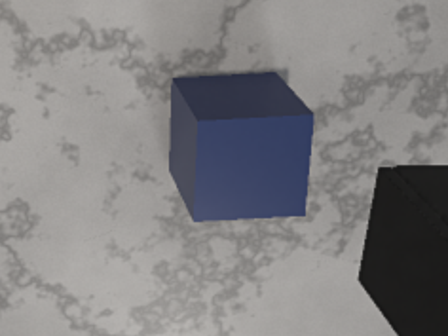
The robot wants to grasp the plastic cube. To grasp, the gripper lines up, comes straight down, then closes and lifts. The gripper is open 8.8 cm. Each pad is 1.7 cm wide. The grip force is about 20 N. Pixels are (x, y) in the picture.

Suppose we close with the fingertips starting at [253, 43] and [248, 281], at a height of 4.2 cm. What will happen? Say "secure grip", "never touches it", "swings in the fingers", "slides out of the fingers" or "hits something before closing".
never touches it
